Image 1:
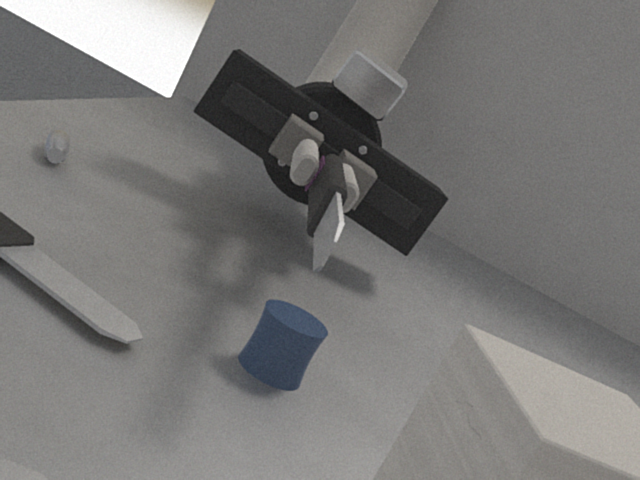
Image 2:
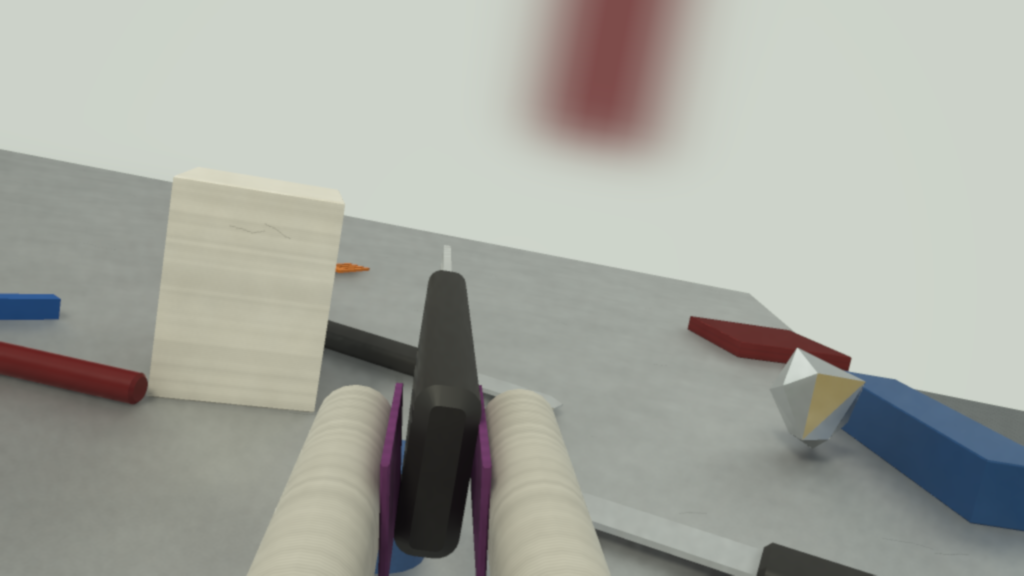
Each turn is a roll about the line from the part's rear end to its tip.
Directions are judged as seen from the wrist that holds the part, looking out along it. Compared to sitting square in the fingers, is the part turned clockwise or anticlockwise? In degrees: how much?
7 deg clockwise

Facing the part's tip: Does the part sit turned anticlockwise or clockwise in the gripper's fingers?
anticlockwise

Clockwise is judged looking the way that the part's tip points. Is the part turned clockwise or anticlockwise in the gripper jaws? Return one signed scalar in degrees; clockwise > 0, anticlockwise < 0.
7

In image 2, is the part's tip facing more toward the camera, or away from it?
away

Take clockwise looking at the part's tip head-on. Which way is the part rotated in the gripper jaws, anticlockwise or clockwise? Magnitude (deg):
7 deg anticlockwise
